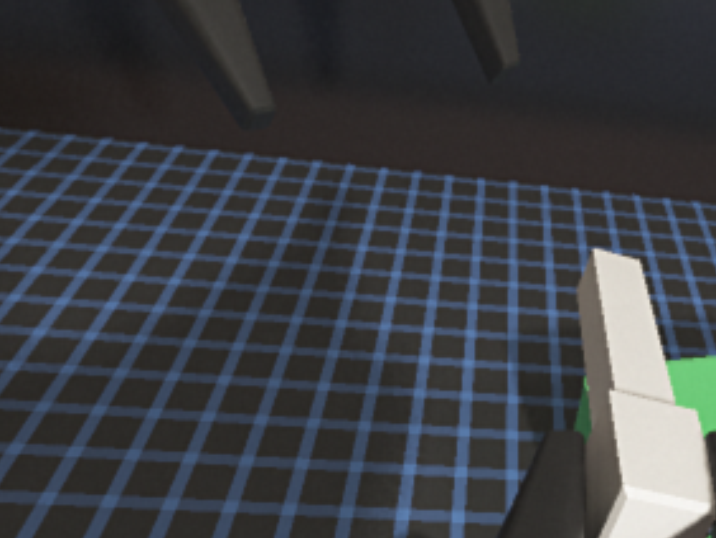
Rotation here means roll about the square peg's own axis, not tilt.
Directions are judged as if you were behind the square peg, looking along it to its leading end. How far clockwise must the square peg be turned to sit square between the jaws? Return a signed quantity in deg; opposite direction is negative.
-19.8

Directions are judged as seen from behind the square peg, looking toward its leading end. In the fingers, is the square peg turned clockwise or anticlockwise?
Clockwise

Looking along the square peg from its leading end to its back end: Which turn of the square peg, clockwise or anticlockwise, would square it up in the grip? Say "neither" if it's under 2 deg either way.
Clockwise
